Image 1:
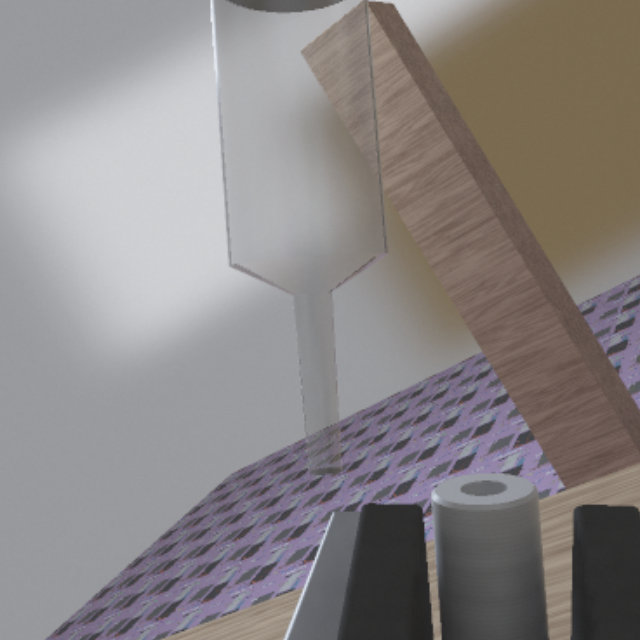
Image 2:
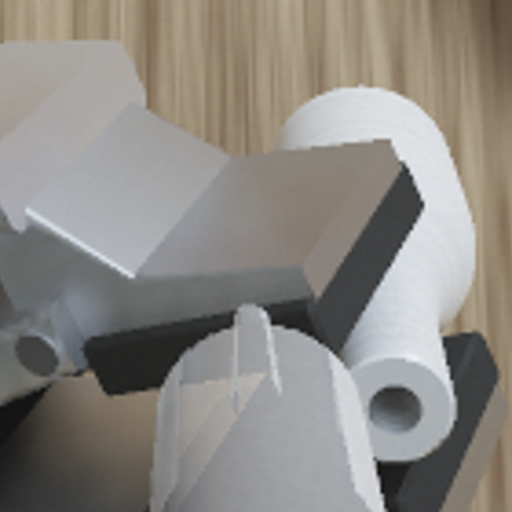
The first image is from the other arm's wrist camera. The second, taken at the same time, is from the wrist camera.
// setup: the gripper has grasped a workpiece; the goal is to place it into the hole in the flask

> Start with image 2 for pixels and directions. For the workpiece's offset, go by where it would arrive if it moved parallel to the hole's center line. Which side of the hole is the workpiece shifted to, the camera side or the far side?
The camera side, 10.4 mm.
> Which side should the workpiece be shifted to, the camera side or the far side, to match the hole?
The far side, 10.4 mm.
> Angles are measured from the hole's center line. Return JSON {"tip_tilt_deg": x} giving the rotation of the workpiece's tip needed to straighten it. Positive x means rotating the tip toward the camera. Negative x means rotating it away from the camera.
{"tip_tilt_deg": 2}
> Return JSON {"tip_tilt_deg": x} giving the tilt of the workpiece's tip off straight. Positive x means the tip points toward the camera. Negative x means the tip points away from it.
{"tip_tilt_deg": -2}
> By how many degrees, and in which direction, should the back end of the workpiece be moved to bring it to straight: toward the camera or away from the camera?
2°, away from the camera
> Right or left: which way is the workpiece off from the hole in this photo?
It's off to the left.
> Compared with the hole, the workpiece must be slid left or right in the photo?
Right
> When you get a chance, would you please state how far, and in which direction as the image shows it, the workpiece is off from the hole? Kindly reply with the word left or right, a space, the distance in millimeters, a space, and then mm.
left 11.3 mm
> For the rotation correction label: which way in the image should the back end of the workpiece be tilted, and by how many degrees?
Left, 3°
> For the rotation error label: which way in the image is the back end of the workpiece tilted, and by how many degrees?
Right, 3°
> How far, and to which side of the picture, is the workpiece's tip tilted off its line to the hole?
3° to the left
